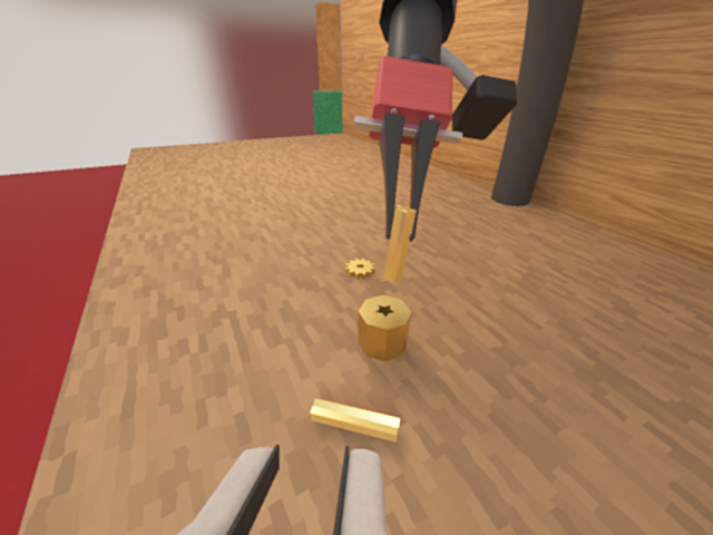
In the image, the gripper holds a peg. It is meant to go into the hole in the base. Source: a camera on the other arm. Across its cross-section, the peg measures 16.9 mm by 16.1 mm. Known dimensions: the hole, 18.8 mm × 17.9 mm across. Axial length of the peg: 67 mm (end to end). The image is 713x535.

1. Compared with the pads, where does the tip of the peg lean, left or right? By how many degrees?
right, 2 deg
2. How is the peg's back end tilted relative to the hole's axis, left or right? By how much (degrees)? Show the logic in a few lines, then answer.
Tip at (391, 278)
50 mm back along its center line: (401, 227)
If it were straight, that would be at (396, 228)
The difference has a component of 5.4 px right
At about 1.21 px/mm, that's 5.4 / 1.21 = 4.5 mm
Its back end leans asin(4.5 / 50) = 5° that way, so its tip points left
Answer: right, 5 deg
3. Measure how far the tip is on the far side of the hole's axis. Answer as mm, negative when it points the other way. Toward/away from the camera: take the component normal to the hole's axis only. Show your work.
Tip at (391, 278), hole at (385, 310)
Gap along the axis ≈ 29.3 mm
Pushed straight in, it lands at (389, 303)
Its miss has a component of 6.6 px away from the camera
Scale that way ≈ 0.66 px/mm
Offset = 6.6 / 0.66 = 10.0 mm
Answer: 10.0
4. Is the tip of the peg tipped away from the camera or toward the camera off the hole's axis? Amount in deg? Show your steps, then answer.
If it were straight, the peg would be seen about 56° from end-on
It's seen about 59° from end-on
Its back end leans 59 - 56 = 3° away from the camera, so its tip points toward the camera
Answer: toward, 3 deg
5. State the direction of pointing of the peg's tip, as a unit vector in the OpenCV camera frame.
[-0.11, 0.84, 0.52]
